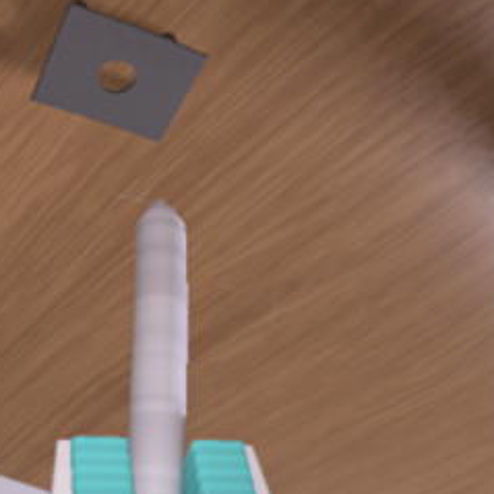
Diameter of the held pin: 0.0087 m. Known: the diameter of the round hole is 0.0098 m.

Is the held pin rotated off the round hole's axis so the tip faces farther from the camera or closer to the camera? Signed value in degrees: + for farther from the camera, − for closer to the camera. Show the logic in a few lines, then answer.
If it were straight, the held pin would be seen about 37° from end-on
It's seen about 53° from end-on
Its rear end leans 53 - 37 = 16° farther from the camera, so its tip points closer to the camera
Answer: -16
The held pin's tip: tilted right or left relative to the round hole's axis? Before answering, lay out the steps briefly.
Tip at [160, 204]
50 mm back along its center line: [153, 481]
If it were straight, that would be at [209, 444]
The difference has a component of 64.3 px left
At about 7.18 px/mm, that's 64.3 / 7.18 = 9.0 mm
Its rear end leans asin(9.0 / 50) = 10° that way, so its tip points right
Answer: Right
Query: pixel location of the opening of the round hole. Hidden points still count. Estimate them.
[116, 77]
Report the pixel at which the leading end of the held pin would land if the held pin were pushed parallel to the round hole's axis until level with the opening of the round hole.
[123, 72]
